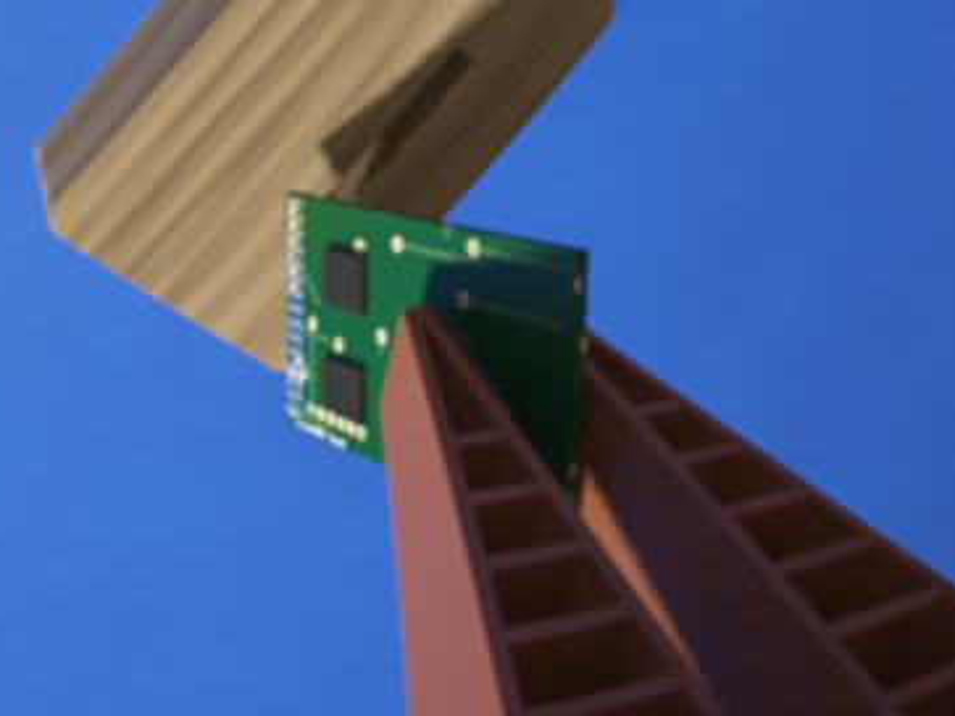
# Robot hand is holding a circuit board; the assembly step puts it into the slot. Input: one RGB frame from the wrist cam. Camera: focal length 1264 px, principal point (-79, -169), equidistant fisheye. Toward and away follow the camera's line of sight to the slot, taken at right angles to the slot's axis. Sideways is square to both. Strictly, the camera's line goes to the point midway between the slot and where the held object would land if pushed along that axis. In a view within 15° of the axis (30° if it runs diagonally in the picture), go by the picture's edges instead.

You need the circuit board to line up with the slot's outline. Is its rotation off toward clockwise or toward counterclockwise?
It's off toward counterclockwise.

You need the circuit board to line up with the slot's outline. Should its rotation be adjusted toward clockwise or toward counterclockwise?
It should be adjusted toward clockwise.

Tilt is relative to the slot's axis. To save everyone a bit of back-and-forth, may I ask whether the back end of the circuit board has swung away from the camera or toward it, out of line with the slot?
Toward

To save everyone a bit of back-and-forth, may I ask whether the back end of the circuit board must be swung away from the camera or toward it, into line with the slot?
Away

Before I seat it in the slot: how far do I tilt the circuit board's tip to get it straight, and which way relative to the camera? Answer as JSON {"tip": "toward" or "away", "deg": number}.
{"tip": "toward", "deg": 8}

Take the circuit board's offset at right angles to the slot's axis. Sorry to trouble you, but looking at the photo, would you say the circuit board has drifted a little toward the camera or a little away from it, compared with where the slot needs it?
away

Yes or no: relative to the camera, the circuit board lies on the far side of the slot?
Yes

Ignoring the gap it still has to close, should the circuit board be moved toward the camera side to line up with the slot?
Yes

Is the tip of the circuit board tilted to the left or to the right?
The tip is tilted to the left.

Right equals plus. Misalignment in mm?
-21 mm

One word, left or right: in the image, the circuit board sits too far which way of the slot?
left
